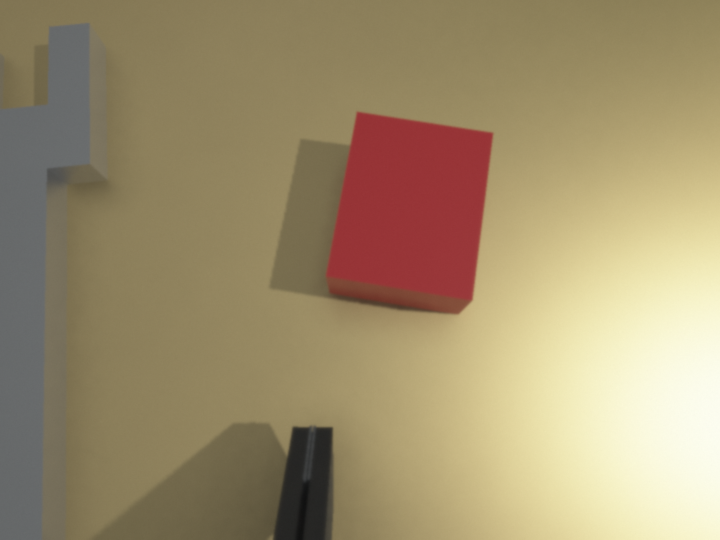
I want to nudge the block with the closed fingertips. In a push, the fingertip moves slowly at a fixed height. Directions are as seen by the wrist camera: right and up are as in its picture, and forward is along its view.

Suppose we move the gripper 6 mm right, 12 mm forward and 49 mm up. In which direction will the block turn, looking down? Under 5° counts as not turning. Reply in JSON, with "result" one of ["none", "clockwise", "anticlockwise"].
{"result": "clockwise"}

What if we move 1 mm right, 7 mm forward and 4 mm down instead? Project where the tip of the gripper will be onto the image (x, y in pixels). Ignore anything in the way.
(319, 472)
